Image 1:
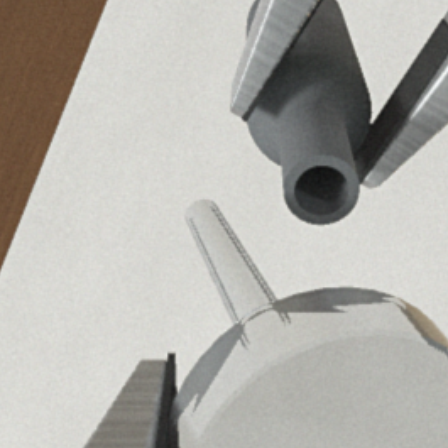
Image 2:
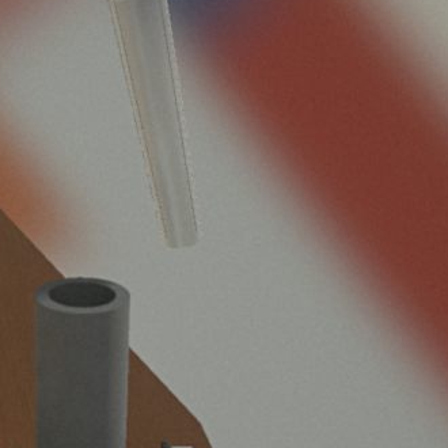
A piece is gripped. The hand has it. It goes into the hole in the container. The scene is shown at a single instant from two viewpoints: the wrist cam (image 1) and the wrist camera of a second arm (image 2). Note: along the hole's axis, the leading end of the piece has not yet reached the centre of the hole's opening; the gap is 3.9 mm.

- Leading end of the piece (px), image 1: [202, 215]
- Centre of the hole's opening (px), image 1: [321, 190]
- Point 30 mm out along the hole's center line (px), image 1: [333, 267]
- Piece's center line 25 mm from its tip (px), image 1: [238, 280]
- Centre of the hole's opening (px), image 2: [82, 294]
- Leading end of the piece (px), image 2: [182, 238]
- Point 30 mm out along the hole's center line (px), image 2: [84, 90]
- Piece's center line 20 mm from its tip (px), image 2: [160, 123]
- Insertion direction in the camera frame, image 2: [0.02, 0.94, 0.33]
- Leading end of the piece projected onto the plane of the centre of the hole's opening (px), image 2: [181, 261]
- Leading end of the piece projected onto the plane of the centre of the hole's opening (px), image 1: [203, 206]
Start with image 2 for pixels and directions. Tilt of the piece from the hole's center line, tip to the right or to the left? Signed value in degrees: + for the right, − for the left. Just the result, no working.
12
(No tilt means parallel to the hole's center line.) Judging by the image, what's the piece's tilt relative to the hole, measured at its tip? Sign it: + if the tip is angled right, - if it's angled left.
12°
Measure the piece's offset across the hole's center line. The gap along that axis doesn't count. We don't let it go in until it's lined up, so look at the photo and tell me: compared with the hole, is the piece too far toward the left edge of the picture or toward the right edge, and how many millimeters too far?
Toward the right edge, 15 mm
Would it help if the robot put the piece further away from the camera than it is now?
No
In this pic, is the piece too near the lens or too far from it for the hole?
Too far
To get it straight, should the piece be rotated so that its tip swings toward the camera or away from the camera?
Toward the camera
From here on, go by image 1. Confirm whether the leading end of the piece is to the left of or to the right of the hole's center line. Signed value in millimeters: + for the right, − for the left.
-22
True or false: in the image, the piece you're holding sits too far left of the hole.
True
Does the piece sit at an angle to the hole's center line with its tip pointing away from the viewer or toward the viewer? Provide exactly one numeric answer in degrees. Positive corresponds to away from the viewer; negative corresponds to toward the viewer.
-1
